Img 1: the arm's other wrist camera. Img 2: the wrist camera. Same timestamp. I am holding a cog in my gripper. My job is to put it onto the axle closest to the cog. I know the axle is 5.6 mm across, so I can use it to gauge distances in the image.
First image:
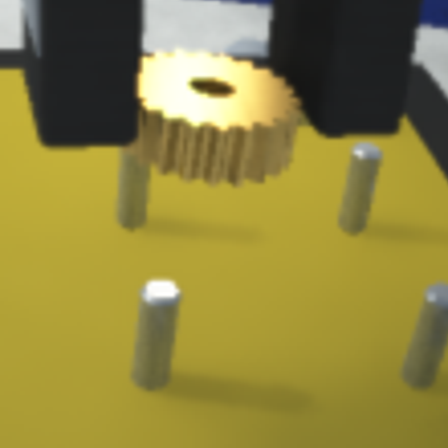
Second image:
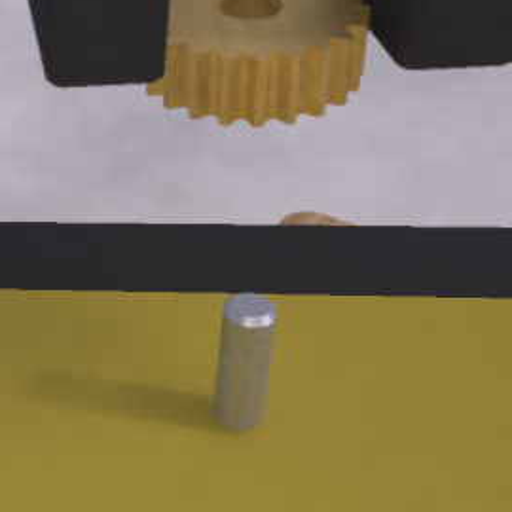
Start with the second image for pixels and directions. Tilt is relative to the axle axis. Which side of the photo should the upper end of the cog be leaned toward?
The right.
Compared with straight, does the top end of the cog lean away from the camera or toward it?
toward
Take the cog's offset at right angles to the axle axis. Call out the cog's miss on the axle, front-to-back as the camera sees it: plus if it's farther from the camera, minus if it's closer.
+5 mm
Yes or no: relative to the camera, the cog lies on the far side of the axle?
Yes
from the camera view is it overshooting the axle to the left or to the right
to the left
